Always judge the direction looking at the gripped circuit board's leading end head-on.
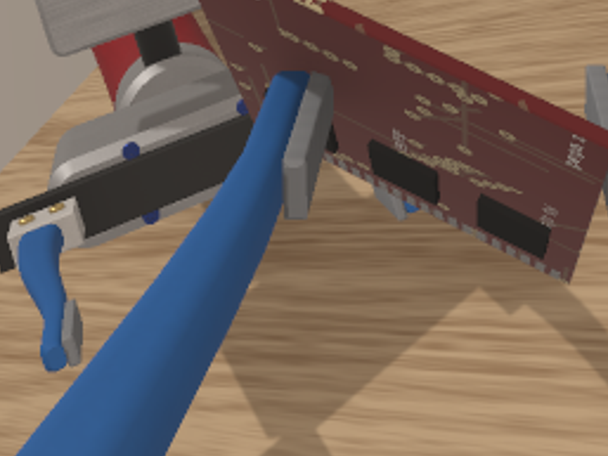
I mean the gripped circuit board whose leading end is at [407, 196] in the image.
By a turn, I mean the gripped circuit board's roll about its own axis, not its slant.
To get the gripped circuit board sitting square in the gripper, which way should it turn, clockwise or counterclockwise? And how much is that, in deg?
26° clockwise
